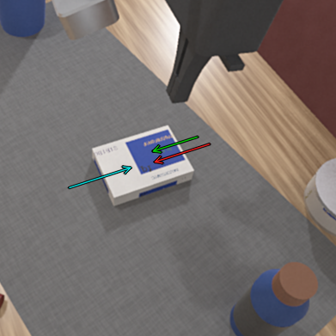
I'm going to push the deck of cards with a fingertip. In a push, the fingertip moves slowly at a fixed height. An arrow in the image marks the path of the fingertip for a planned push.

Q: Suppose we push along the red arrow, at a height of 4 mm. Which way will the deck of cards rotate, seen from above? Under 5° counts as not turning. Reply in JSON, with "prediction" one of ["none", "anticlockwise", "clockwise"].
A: {"prediction": "none"}
